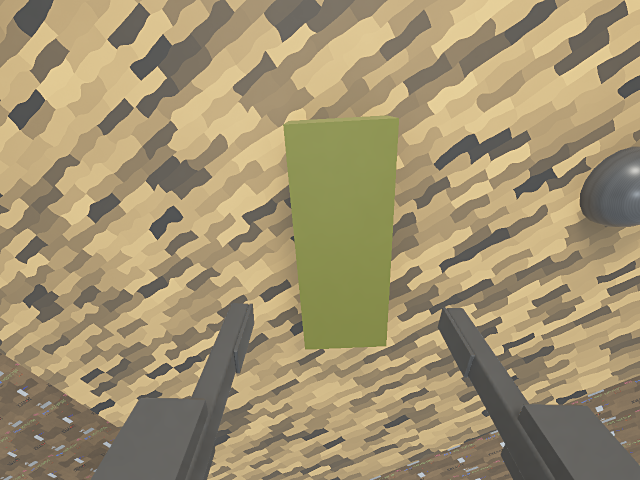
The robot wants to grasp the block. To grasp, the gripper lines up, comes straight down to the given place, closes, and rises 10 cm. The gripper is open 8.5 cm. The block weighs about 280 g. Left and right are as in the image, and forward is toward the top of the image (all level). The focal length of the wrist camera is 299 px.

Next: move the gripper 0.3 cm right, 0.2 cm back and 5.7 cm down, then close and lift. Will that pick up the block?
No.

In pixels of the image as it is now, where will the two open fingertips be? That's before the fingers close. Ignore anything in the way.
(276, 257) and (410, 261)

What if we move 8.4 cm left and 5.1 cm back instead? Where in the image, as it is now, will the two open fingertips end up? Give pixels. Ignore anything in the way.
(103, 390) and (265, 393)

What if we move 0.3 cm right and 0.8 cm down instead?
(264, 302) and (440, 306)

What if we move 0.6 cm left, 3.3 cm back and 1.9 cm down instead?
(255, 337) and (407, 340)

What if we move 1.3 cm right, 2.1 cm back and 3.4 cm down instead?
(291, 304) and (435, 307)
